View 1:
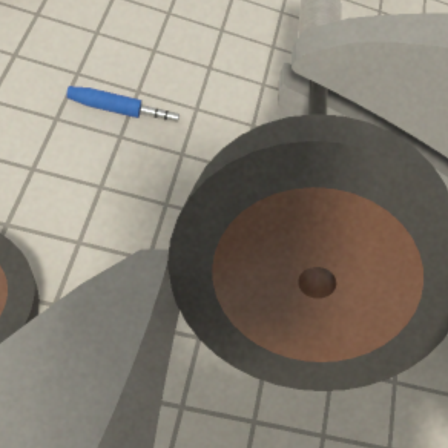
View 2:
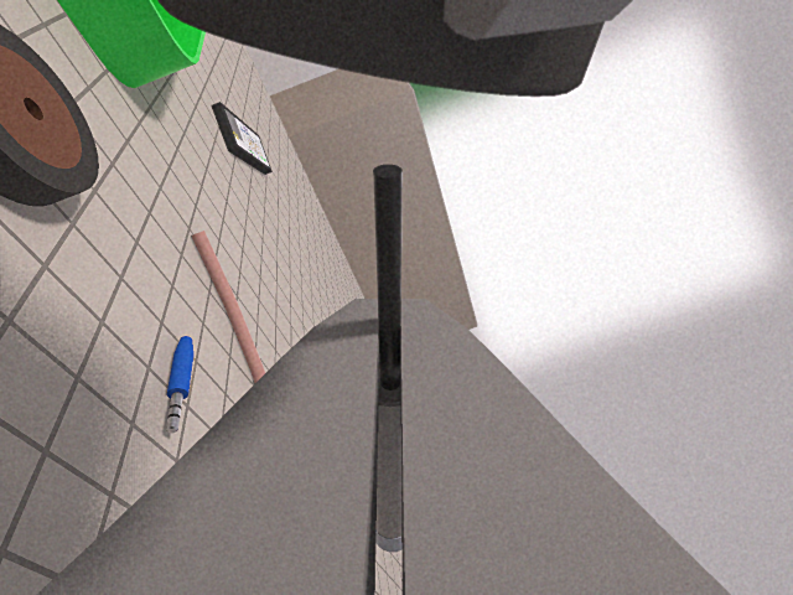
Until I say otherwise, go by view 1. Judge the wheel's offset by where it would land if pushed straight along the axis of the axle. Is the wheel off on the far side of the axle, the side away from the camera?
Yes

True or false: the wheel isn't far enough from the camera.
False

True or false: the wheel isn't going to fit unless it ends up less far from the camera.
True

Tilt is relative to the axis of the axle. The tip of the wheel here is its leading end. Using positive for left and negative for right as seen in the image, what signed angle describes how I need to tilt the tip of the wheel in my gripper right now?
2°

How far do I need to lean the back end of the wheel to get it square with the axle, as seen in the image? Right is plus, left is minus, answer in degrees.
2°

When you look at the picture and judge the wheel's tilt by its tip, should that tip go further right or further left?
The tip should go further left.

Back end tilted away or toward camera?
toward

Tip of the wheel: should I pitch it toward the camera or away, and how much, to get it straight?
Toward, 13°

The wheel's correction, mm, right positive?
-1.2 mm

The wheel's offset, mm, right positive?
1.2 mm

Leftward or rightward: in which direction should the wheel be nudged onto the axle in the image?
Leftward
